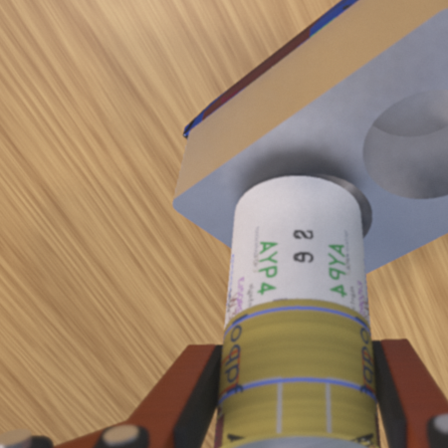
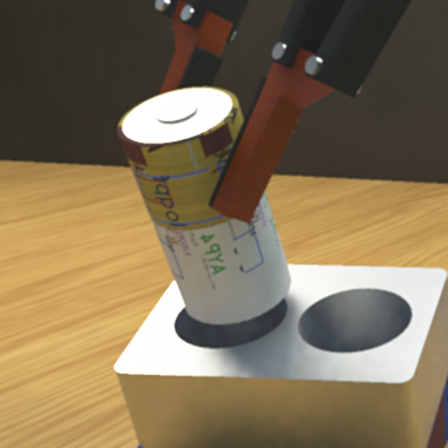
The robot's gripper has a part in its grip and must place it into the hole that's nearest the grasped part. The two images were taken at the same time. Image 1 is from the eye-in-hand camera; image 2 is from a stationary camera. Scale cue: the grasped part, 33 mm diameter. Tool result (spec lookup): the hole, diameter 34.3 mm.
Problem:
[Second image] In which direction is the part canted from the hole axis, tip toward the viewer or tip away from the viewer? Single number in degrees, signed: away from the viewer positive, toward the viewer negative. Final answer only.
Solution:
3
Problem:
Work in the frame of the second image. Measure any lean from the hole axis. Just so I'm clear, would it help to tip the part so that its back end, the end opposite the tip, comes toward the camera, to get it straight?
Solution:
No
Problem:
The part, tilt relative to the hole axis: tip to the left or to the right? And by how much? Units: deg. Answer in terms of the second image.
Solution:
Right, 5°
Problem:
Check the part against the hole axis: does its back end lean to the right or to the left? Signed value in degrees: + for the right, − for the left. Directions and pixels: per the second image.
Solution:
-5
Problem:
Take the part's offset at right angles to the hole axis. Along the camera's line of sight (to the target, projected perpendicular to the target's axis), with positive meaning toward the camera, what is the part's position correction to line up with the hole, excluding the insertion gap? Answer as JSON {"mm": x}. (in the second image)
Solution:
{"mm": 5}
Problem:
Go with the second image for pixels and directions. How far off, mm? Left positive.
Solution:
-4 mm
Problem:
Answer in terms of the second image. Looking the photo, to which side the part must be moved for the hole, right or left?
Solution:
Left
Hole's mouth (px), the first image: [311, 219]
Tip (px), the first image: [298, 217]
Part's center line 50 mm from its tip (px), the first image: [298, 404]
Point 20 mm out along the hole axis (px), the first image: [311, 277]
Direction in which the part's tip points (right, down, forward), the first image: [-0.04, -0.80, 0.60]
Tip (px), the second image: [238, 291]
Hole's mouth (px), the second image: [230, 315]
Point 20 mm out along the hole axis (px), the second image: [217, 259]
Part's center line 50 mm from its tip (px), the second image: [189, 149]
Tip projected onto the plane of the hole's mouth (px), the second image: [241, 303]
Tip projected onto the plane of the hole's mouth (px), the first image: [298, 205]
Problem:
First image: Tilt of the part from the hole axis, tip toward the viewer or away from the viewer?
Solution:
Toward
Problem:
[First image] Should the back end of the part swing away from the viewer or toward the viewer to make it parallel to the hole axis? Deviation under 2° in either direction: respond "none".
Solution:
Toward
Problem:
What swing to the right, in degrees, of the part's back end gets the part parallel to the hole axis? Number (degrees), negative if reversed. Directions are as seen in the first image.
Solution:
0
